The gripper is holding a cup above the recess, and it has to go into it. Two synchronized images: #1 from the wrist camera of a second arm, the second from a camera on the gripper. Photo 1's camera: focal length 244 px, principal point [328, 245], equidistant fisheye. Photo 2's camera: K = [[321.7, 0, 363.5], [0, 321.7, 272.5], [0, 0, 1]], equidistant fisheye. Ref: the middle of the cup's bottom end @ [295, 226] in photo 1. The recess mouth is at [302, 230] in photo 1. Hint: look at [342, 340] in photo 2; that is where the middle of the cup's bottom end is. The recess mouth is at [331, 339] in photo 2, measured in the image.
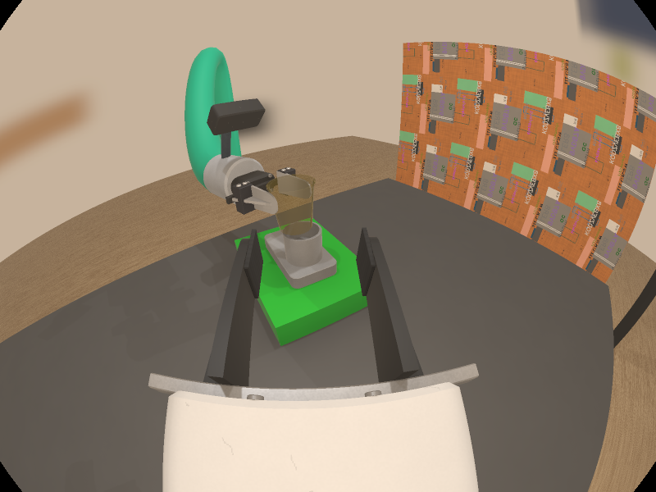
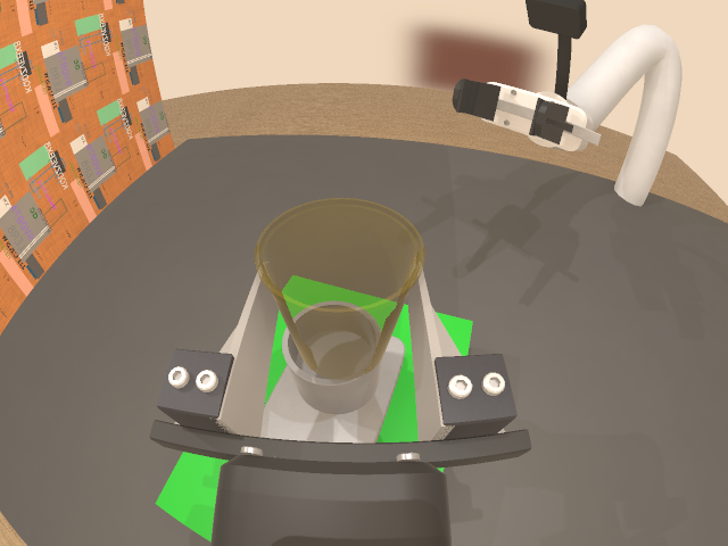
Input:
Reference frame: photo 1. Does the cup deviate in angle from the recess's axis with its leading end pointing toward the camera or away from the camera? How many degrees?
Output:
away, 1°

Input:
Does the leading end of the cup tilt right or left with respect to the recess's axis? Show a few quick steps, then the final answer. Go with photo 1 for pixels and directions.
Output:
Leading end at [295, 226]
50 mm back along its center line: [291, 185]
If it were straight, that would be at [292, 185]
The difference has a component of 1.3 px left
At about 0.95 px/mm, that's 1.3 / 0.95 = 1.4 mm
Its upper end leans asin(1.4 / 50) = 2° that way, so its leading end points right
Final answer: right

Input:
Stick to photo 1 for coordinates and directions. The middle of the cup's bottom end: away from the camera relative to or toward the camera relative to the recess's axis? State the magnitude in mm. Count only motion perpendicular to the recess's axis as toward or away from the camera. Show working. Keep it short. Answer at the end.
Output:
Photo 1: leading end at [295, 226], recess at [302, 230]
Photo 2: leading end at [342, 340], recess at [331, 339]
Let g be the gap along the axis, d the offset away from photo 1's camera, and s the offset to the right in photo 1
s ≈ -6.7 mm
In photo 1 it looks 4.9 mm out along the axis: 0.86 g + 0.51 d + 0.01 s = 4.9
In photo 2 it looks -1.1 mm out along the axis: 0.55 g - 0.52 d + 0.66 s = -1.1
Solving: g = 5.9 mm, d = -0.2 mm
Final answer: toward, 0.2 mm
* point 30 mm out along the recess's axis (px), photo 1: [300, 206]
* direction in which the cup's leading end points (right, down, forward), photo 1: [0.04, 0.81, 0.59]
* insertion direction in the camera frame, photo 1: [0.01, 0.83, 0.56]
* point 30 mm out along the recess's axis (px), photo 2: [325, 296]
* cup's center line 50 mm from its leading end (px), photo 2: [339, 252]
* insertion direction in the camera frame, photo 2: [0.00, 0.70, 0.71]
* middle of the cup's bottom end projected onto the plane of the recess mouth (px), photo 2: [342, 347]
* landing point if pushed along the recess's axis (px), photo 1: [296, 230]

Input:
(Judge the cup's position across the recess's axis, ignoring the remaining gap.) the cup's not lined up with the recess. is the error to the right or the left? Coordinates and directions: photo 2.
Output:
to the right

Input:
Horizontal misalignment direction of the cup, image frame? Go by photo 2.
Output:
right
